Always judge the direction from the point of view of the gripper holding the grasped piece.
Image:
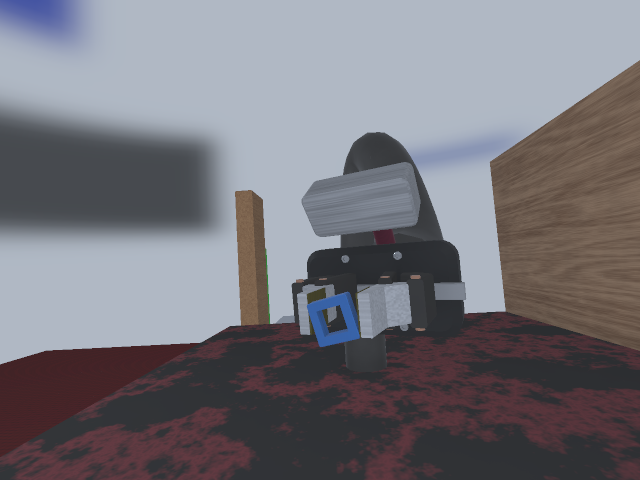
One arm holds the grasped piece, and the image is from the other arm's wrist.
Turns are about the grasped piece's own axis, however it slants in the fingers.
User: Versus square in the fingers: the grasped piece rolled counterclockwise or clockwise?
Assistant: Clockwise
